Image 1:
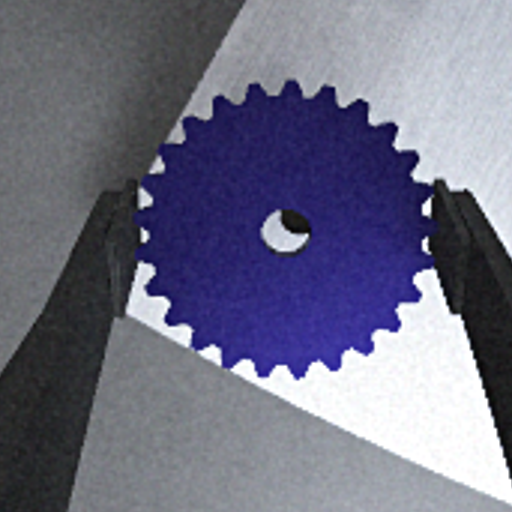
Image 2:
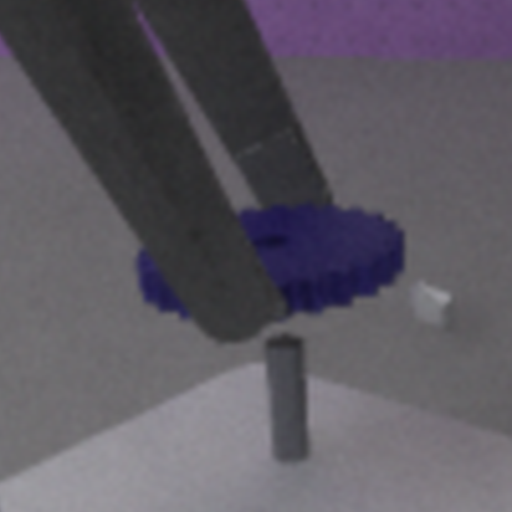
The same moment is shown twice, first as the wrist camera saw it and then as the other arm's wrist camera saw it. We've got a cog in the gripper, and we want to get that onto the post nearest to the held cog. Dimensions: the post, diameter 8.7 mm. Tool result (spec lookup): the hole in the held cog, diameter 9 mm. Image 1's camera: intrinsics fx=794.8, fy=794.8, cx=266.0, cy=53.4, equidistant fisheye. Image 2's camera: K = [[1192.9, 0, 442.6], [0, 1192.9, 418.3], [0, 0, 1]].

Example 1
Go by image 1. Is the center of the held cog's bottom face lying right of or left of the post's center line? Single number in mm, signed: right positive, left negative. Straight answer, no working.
-3.4

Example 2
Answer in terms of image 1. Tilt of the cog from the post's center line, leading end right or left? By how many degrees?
0 degrees

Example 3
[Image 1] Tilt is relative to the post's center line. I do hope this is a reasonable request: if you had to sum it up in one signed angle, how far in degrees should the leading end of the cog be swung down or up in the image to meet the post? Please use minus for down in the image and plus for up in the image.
-4°

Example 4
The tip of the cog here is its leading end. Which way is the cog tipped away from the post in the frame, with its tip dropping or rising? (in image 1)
rising

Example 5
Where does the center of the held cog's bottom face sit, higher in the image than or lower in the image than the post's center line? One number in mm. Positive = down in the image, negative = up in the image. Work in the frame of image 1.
1.9

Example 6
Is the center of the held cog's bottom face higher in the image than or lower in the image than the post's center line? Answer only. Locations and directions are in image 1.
Lower
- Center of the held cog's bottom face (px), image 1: (285, 228)
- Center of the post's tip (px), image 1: (300, 214)
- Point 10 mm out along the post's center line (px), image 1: (302, 217)
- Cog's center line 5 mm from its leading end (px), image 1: (286, 232)
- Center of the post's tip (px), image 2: (283, 341)
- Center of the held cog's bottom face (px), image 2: (274, 274)
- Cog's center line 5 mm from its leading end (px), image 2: (271, 251)
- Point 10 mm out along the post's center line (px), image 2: (280, 298)
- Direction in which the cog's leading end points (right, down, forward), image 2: [0.06, 0.89, 0.45]
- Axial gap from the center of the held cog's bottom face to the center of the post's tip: 14.1 mm
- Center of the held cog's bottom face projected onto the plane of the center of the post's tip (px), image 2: (278, 335)
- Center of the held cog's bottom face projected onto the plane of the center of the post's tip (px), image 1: (283, 223)

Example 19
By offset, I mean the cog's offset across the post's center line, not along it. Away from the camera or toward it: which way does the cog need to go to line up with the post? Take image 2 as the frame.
toward

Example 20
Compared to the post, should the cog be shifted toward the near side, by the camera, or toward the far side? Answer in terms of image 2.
Toward the near side, 3.8 mm.
